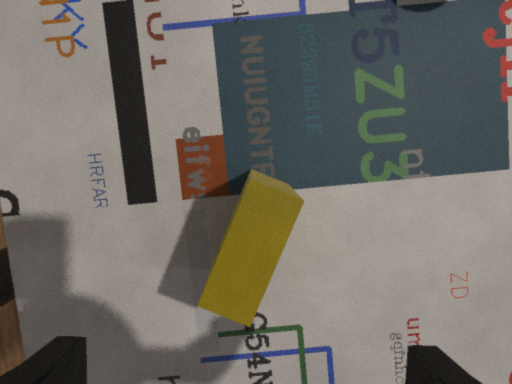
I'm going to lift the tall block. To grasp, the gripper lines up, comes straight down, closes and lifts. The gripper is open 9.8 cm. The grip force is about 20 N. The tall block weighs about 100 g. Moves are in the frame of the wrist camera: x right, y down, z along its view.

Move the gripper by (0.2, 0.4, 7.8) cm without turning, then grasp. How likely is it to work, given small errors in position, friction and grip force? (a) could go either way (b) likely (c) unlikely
a
